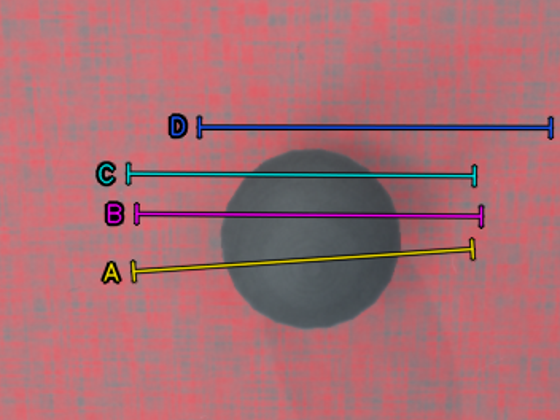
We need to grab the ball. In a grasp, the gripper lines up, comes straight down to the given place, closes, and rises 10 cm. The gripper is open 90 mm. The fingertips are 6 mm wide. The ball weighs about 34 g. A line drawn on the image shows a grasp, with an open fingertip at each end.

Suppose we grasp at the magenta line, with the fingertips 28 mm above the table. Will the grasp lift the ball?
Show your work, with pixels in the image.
Open fingertips: (136, 213) and (481, 216)
Way in: clear.
The fingers overlap it by 19 mm from their tips.
Width at the pads: 44 mm
Once gripped, the pads press on it about 20° from head-on.
Weight: about 34 g
Center of mass: (310, 238), 8 mm horizontally from the middle of where it's gripped
The pads can hold that.
Answer: Yes
